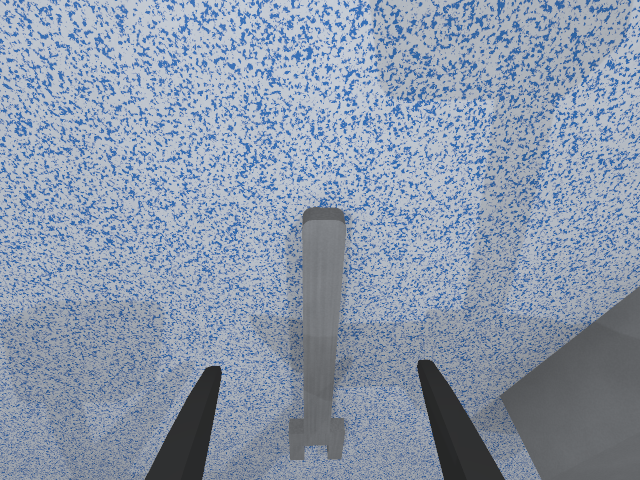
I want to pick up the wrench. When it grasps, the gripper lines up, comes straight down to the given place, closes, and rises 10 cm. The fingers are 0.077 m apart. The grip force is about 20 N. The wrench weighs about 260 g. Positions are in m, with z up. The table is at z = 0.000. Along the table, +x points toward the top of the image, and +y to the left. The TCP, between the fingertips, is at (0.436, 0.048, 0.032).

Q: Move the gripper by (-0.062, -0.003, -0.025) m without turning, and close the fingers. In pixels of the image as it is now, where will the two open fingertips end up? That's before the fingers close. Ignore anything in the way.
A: (255, 394) and (392, 390)

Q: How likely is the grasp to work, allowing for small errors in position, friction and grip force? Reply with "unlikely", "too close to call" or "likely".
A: too close to call
